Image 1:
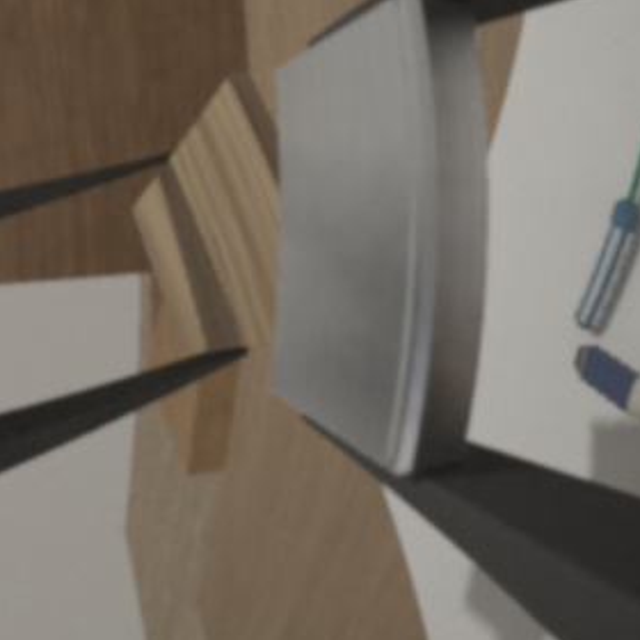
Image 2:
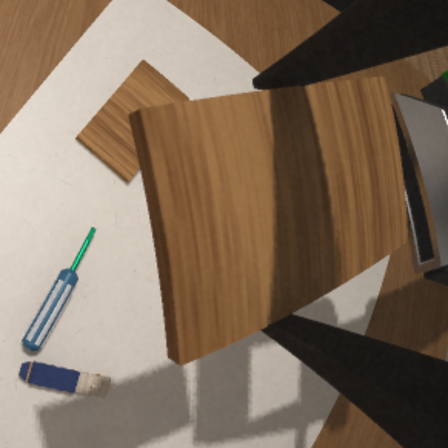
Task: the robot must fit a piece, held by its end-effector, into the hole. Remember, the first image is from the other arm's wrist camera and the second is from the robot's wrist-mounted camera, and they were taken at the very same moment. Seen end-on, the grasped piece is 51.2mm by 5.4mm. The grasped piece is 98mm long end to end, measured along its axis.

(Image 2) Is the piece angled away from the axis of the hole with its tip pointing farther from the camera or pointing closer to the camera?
farther

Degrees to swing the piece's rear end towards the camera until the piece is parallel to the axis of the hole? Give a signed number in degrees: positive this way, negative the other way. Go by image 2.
-6.6
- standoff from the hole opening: 6.3 mm
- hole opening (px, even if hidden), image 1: (307, 230)
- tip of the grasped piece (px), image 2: (394, 160)
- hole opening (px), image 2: (409, 180)

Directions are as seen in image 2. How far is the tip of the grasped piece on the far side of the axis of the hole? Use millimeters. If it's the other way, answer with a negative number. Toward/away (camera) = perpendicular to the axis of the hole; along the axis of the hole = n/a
2.8

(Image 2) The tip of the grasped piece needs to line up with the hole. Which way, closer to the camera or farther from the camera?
closer
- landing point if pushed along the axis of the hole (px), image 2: (403, 161)
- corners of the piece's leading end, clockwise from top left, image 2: (372, 79), (385, 76), (408, 241), (395, 240)
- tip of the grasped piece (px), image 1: (293, 195)

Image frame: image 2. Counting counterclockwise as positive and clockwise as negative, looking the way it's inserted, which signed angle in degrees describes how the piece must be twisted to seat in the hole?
19.2°

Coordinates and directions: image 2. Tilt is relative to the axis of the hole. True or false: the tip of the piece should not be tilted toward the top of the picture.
True
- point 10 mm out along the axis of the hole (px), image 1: (285, 229)
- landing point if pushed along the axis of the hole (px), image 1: (307, 194)

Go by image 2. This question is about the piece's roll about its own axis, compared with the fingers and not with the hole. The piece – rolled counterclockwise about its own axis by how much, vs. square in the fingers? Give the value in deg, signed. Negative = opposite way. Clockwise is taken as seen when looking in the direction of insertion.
0.5

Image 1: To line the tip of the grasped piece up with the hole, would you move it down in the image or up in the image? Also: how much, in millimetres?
6.3 mm down

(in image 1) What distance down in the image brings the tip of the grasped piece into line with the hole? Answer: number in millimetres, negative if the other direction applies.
6.3
